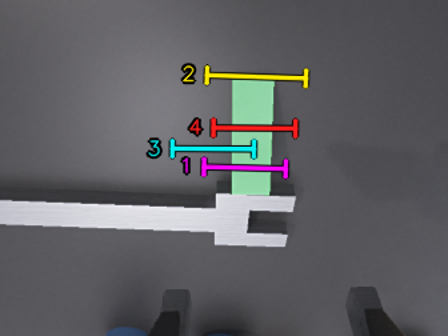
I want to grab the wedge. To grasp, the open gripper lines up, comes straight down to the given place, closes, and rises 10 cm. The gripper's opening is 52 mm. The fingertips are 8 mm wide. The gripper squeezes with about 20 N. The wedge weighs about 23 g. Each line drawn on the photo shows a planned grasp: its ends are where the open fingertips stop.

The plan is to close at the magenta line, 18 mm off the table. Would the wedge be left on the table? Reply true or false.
false
